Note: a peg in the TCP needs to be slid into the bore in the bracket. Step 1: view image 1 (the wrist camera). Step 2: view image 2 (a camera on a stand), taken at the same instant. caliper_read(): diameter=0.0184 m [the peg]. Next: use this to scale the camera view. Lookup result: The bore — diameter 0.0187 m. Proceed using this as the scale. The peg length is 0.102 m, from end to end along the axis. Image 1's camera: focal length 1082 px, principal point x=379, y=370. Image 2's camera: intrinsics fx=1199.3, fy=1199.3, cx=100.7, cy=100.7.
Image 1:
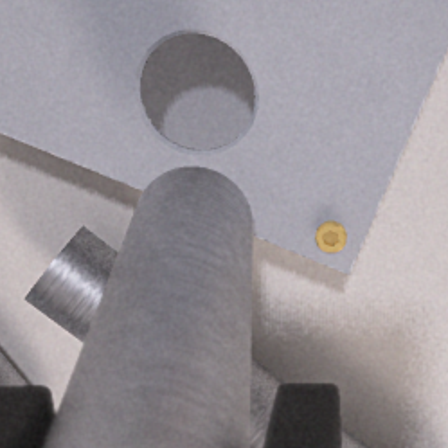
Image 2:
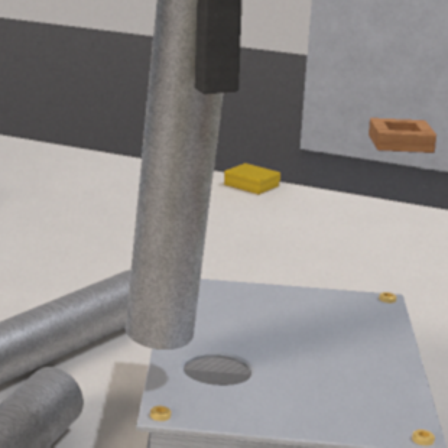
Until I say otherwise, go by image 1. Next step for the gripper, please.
Tilt the peg's tail end 7 deg to the left, pivoting on its tip. Shift the peg 0.8 mm to the left and 17.6 mm toward the top of the picture. Then push it straight in.
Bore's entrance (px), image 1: x=196, y=94
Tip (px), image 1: x=194, y=224
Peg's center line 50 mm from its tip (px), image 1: x=170, y=348
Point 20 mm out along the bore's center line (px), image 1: x=171, y=120
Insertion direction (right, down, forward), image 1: [0.03, -0.42, 0.91]
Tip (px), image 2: x=159, y=330
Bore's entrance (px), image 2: x=217, y=367
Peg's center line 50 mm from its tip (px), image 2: x=178, y=160
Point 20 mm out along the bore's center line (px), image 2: x=221, y=300
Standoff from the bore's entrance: 13.3 mm
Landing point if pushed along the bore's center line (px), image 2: x=157, y=375
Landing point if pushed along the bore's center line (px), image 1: x=209, y=200
